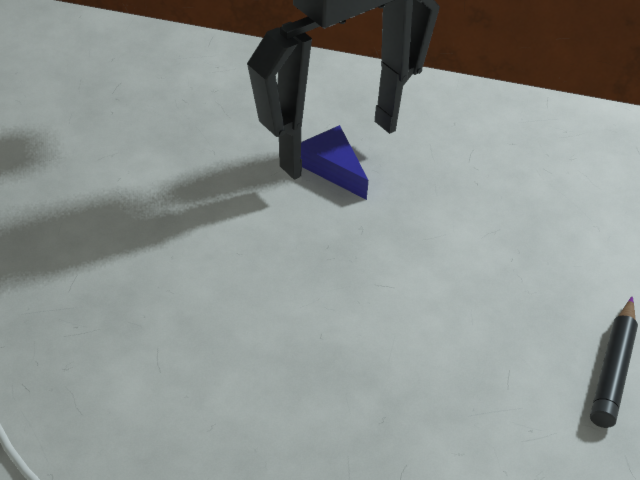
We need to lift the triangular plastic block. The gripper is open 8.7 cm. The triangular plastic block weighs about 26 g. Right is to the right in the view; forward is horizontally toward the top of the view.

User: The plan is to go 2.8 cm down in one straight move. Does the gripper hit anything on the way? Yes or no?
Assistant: Yes
